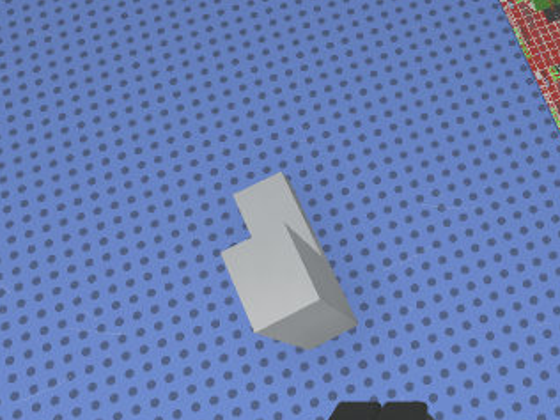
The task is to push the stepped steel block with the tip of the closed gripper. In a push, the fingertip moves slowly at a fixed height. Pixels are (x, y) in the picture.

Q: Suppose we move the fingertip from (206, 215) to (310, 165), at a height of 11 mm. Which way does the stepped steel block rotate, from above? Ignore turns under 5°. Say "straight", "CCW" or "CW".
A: CW
